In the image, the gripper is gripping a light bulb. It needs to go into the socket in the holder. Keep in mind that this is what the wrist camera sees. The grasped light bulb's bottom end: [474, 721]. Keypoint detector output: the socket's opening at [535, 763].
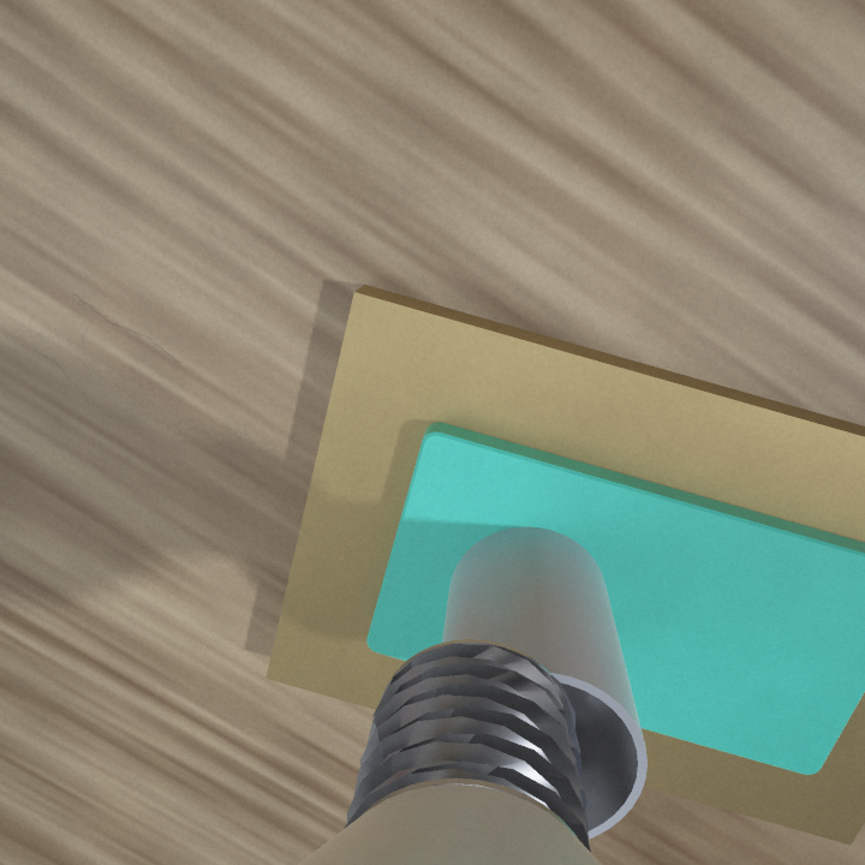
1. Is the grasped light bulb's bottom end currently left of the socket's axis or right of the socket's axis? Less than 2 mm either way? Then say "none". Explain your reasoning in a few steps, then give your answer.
Leading end at [474, 721], socket at [535, 763]
Gap along the axis ≈ 3.0 mm
Pushed straight in, it lands at [475, 705]
Its miss has a component of 60.2 px left
Scale that way ≈ 7.46 px/mm
Offset = 60.2 / 7.46 = 8.1 mm
So: left

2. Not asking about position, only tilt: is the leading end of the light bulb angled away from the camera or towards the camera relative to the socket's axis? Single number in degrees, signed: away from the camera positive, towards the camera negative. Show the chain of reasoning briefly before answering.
Leading end at [474, 721]
20 mm back along its center line: [467, 846]
If it were straight, that would be at [467, 853]
The difference has a component of 7.0 px towards the camera
At about 7.4 px/mm, that's 7.0 / 7.4 = 0.9 mm
Its back end leans asin(0.9 / 20) = 3° that way, so its leading end points away from the camera
So: +3

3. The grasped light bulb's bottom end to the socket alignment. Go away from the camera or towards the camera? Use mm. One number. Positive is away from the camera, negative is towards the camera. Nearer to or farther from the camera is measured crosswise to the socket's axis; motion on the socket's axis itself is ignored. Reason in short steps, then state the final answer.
Leading end at [474, 721], socket at [535, 763]
Gap along the axis ≈ 3.0 mm
Pushed straight in, it lands at [475, 705]
Its miss has a component of 55.4 px towards the camera
Scale that way ≈ 6.06 px/mm
Offset = 55.4 / 6.06 = 9.1 mm
So: +9.1
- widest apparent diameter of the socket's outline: 201 px
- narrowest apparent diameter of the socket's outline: 160 px
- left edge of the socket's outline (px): [436, 759]
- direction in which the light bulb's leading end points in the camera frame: [0.09, -0.27, 0.96]
